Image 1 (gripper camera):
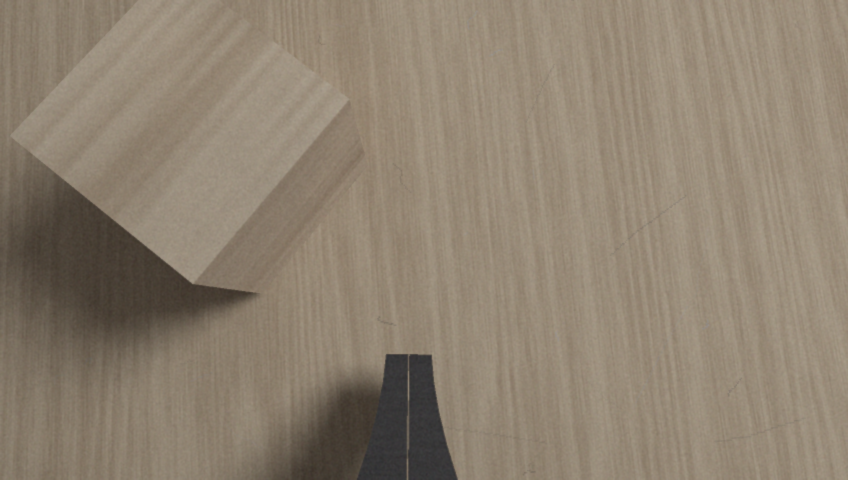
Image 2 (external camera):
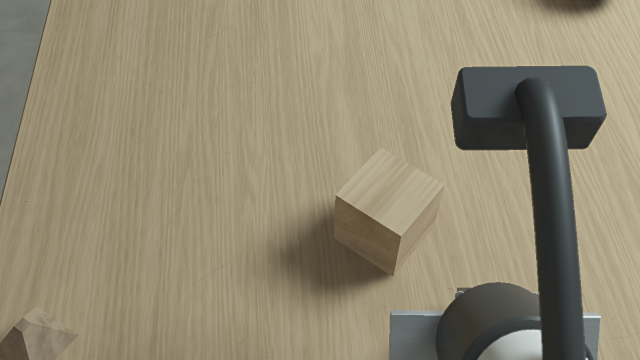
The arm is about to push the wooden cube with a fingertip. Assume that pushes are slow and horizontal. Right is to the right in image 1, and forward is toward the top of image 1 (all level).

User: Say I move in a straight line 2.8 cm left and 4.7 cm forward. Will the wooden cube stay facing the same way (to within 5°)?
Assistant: No
